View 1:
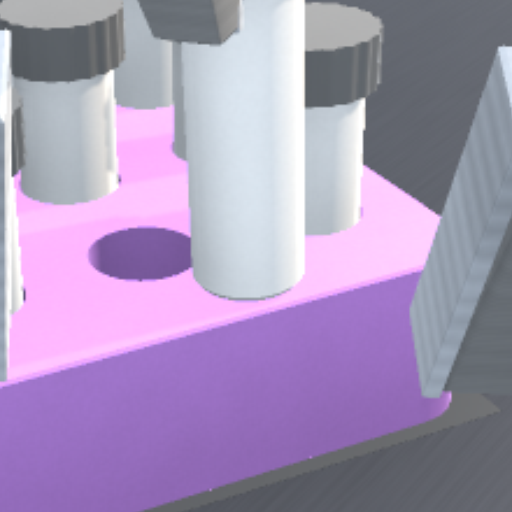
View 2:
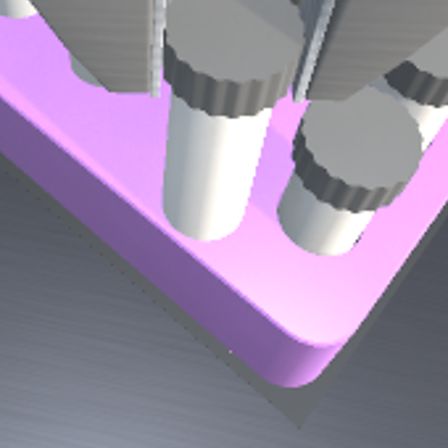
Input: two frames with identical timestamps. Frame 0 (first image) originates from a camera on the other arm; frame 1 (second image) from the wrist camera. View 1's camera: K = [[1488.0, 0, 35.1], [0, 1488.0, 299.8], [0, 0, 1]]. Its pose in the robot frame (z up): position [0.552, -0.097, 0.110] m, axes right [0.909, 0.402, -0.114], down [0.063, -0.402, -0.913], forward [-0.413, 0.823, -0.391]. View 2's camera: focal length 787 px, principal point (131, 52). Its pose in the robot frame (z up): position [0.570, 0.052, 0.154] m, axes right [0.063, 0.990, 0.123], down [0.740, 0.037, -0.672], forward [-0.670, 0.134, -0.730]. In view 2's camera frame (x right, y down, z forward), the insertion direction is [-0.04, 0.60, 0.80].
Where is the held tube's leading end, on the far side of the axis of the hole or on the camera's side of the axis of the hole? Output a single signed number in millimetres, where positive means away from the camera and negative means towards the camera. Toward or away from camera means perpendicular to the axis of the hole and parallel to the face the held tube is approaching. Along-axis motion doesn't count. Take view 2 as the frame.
-16
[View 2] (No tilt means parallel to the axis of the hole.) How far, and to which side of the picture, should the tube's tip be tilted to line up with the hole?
1.7° to the left
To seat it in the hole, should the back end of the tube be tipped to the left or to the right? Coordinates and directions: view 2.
right
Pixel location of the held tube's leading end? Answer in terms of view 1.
(248, 275)
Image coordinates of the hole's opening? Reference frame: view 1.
(143, 253)
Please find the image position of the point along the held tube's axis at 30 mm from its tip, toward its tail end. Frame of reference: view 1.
(243, 74)
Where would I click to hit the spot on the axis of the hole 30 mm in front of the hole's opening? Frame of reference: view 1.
(137, 57)
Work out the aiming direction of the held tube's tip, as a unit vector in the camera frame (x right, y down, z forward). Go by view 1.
[0.10, 0.85, 0.51]
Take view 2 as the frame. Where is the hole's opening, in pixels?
(206, 130)
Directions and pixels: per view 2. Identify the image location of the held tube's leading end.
(202, 204)
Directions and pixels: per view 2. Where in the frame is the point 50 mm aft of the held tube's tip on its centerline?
(232, 34)
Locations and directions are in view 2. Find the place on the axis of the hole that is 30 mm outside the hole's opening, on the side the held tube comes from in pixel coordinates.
(226, 37)
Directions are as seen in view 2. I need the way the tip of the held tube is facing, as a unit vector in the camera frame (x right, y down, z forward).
[-0.01, 0.62, 0.79]
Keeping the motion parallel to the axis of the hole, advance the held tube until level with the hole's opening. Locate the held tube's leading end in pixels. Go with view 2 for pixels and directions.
(202, 205)
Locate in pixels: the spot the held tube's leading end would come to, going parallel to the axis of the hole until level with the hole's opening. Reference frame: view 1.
(248, 277)
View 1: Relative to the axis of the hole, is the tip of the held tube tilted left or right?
Right
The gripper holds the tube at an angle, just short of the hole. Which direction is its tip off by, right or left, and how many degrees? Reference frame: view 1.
Right, 1.7 degrees
